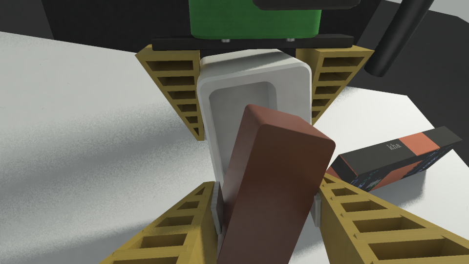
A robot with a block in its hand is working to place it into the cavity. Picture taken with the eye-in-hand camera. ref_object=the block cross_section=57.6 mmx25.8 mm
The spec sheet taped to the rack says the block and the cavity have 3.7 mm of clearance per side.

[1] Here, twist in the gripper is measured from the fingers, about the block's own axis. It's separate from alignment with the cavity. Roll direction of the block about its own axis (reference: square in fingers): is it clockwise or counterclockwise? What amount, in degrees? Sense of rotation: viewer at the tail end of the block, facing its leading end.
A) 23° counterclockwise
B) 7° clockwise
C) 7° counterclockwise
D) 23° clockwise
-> D
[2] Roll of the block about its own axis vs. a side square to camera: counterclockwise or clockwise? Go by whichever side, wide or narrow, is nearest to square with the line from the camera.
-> clockwise
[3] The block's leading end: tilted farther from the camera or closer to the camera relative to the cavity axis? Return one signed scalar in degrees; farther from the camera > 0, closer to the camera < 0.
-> 9
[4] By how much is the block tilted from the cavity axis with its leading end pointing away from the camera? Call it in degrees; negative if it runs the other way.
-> 9
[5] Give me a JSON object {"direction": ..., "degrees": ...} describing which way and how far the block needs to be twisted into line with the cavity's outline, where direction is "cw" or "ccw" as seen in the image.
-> {"direction": "ccw", "degrees": 24}
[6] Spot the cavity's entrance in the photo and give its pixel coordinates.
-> (248, 144)
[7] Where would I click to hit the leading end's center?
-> (256, 170)
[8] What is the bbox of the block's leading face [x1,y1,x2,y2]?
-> [213, 102, 303, 227]
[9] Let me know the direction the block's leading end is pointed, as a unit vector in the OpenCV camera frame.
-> [-0.08, -0.30, 0.95]
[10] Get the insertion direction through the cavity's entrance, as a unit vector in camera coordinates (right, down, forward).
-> [-0.11, -0.43, 0.90]
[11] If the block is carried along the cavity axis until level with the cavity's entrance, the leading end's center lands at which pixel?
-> (248, 147)
